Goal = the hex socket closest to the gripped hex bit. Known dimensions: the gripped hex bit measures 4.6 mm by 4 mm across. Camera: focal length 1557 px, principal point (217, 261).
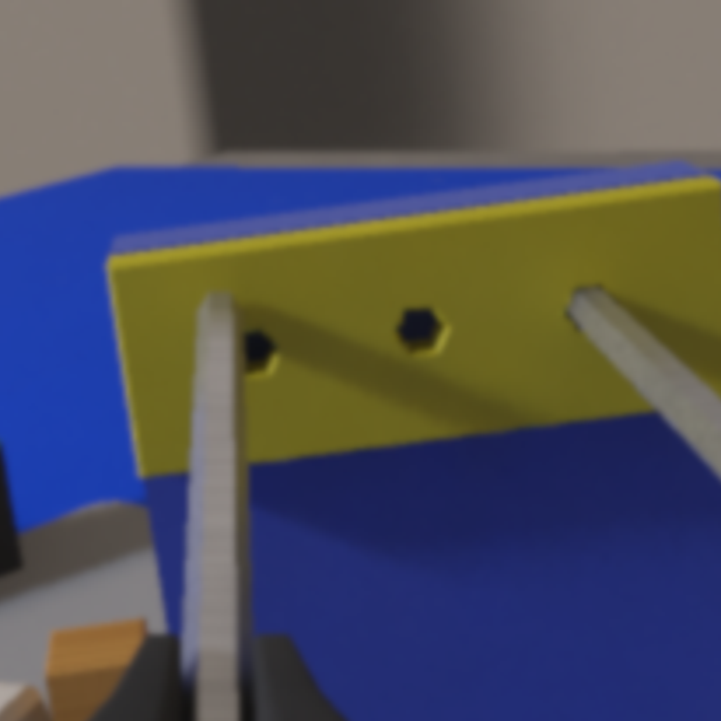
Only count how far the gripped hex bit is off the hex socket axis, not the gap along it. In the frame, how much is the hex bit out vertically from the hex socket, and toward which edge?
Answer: 4.8 mm, toward the top edge
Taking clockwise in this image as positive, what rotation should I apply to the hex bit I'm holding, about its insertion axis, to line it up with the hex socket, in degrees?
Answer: -8°
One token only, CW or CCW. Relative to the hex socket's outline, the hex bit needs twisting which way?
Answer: CCW
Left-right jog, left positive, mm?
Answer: -3.4 mm
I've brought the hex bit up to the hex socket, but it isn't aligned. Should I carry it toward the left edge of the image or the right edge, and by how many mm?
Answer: The right edge, 3.4 mm
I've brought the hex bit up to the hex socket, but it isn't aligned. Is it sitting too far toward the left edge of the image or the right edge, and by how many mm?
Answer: The left edge, 3.4 mm
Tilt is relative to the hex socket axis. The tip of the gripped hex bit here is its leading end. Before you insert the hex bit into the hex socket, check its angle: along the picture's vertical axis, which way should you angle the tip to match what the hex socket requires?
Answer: Down
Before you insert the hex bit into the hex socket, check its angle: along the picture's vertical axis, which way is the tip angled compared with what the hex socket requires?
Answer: Up
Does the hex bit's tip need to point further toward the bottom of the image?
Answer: Yes
